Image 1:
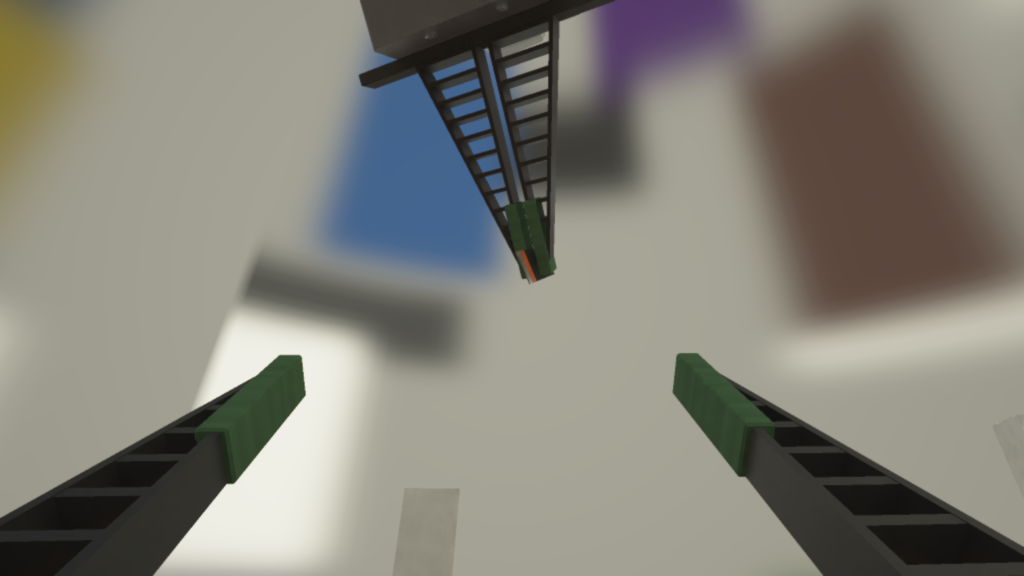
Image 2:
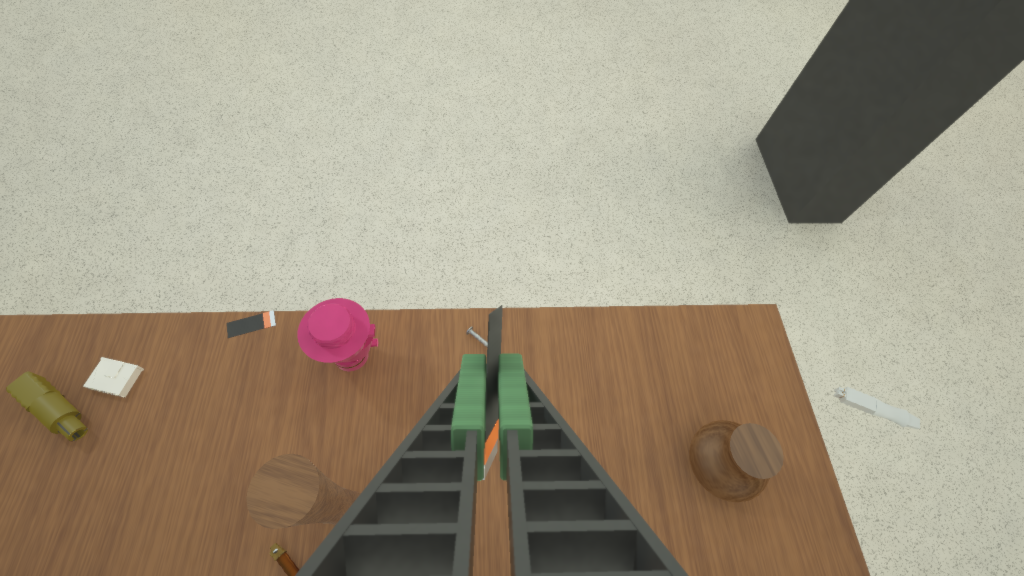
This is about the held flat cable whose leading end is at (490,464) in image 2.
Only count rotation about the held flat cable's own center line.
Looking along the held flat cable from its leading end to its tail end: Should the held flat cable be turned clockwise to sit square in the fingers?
Yes

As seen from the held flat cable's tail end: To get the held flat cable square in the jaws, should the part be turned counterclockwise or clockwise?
Counterclockwise
